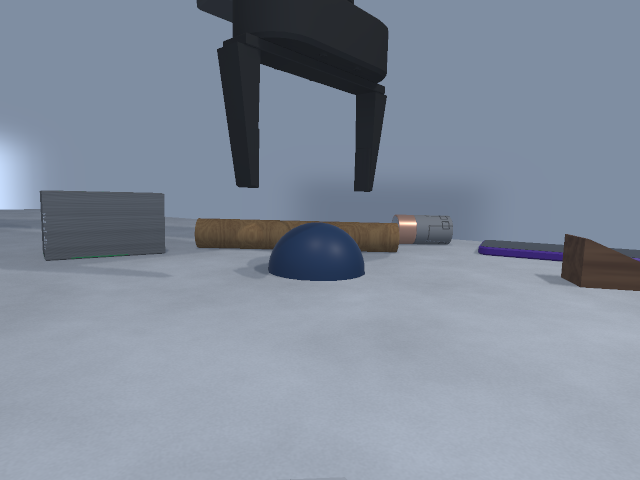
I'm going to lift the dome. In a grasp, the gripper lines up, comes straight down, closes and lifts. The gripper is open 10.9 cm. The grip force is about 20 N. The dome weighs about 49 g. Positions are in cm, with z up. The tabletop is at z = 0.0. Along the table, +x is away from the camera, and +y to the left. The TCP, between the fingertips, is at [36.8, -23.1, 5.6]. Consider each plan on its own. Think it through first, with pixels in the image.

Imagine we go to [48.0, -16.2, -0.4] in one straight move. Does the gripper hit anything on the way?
Path of the gripper's tip: [314, 189] to [243, 250]
Height above the table: 5.6 cm to -0.4 cm
After 7.0 cm, a finger hits the wooden rod at [316, 221].
Answer: Yes.

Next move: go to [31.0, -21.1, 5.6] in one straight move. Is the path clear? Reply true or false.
Path of the gripper's tip: [314, 189] to [275, 188]
Height above the table: 5.6 cm to 5.6 cm
Nothing is in the way.
Answer: true
